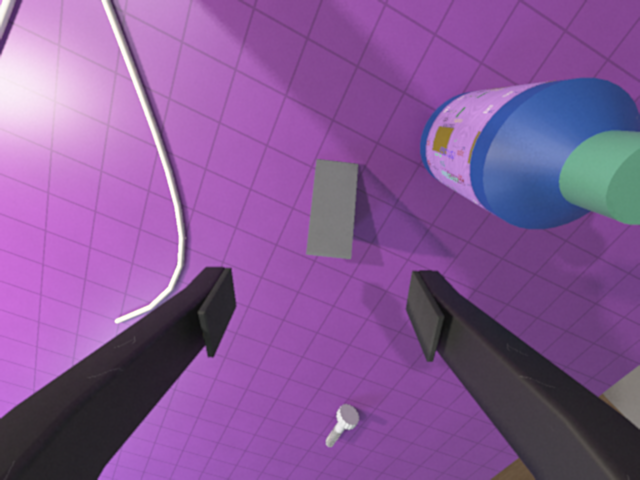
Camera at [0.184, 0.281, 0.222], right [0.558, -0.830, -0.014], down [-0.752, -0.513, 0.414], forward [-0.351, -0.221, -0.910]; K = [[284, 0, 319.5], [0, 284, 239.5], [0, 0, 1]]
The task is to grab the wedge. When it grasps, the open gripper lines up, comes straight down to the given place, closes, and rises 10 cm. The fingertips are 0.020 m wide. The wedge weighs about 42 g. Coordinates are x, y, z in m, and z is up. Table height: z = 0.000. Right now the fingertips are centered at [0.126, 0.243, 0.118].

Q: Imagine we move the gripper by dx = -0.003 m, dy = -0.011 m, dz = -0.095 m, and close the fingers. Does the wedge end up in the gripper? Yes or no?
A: Yes

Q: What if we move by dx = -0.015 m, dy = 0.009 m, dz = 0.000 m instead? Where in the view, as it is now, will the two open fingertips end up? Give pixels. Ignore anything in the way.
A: [200, 300] and [369, 303]

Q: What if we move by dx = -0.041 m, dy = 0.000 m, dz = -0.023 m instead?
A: [213, 314] and [348, 317]

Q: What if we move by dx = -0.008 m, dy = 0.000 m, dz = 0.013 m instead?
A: [215, 320] and [403, 323]
